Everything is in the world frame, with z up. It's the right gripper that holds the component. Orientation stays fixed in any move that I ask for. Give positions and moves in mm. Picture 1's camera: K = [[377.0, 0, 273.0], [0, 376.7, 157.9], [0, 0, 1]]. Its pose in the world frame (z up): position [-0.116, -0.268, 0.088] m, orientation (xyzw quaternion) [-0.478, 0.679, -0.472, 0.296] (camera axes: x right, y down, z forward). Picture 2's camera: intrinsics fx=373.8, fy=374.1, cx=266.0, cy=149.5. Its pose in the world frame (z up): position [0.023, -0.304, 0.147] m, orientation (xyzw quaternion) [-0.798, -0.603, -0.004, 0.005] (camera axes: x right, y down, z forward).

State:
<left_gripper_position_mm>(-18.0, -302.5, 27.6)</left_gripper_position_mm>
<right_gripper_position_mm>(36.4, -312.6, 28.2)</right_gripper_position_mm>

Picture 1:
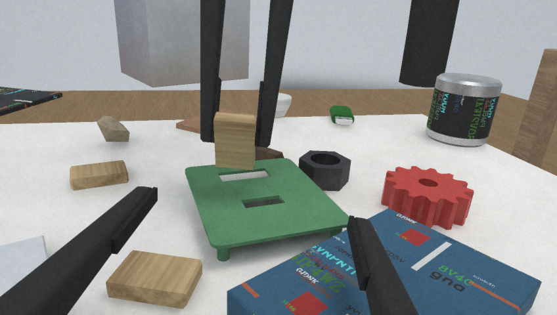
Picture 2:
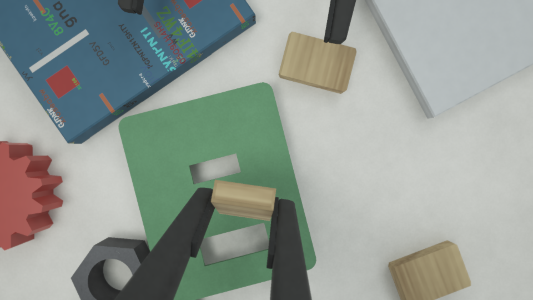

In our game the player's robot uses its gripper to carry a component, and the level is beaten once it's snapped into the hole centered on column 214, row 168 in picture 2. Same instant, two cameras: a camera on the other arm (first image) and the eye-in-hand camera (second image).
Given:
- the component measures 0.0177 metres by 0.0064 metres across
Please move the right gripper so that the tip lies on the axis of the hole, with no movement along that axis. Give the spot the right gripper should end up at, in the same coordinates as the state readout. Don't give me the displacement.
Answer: (20.2, -321.0, 28.2)
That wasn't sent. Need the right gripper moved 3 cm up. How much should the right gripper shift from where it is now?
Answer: (0.0, 0.0, 30.0)
